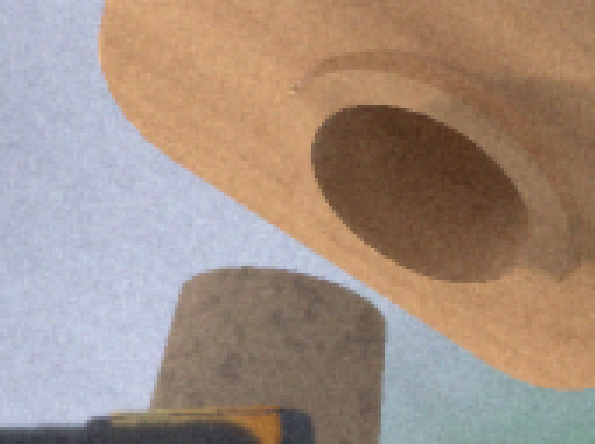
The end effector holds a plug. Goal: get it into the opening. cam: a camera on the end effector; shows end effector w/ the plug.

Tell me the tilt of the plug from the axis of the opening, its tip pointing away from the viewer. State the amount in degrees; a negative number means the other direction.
-5

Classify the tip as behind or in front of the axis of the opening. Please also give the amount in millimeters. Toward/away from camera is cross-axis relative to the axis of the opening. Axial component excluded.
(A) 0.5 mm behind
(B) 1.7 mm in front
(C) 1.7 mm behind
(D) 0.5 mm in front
C

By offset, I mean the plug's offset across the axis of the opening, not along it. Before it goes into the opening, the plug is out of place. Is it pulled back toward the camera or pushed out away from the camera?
Pushed out

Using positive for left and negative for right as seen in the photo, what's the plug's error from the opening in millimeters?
+4.1 mm

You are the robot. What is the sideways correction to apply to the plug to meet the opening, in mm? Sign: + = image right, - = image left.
+4.1 mm

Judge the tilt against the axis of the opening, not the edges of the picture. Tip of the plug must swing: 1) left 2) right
2

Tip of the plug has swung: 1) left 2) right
1
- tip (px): (283, 313)
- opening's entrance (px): (419, 199)
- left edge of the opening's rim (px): (315, 134)
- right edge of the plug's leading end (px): (383, 336)
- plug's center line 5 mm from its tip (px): (271, 386)
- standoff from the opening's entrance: 11.5 mm
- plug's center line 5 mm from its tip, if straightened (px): (248, 374)
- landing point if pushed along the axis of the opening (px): (360, 180)
